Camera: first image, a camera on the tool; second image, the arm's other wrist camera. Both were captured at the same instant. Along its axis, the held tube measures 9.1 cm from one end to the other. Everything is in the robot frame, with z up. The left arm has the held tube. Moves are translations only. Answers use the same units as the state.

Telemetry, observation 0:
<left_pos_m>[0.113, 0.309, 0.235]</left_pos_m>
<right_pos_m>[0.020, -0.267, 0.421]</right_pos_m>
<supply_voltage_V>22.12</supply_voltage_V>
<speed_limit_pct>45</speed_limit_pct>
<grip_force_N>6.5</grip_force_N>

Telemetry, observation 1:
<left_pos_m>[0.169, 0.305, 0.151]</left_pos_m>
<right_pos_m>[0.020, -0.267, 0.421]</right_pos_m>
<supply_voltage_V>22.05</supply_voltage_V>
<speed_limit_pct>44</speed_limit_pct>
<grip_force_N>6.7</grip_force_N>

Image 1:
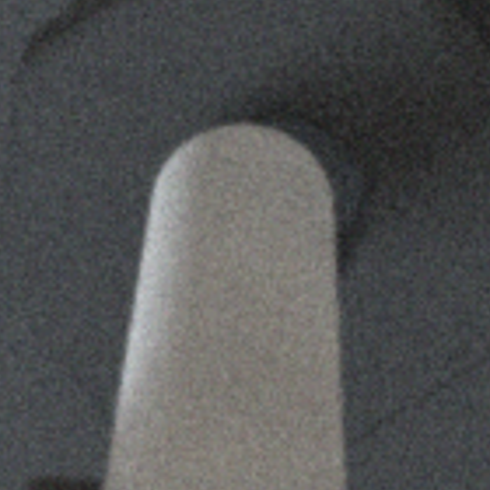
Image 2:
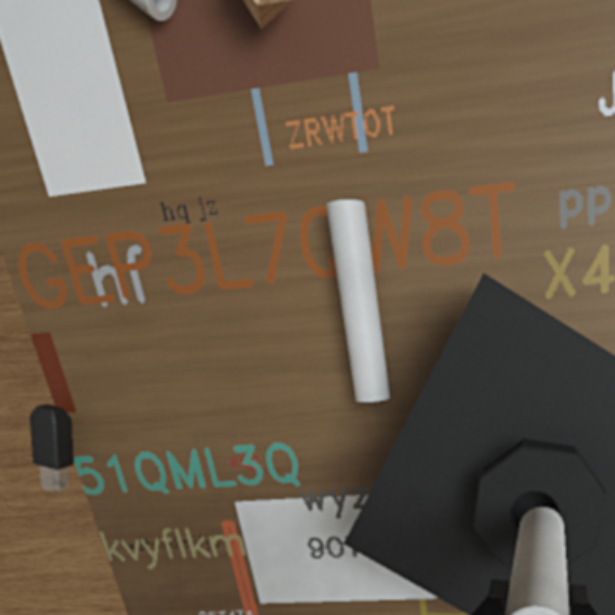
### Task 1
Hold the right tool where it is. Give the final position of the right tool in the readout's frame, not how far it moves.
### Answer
[0.020, -0.267, 0.421]
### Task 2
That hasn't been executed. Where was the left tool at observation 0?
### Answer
[0.113, 0.309, 0.235]
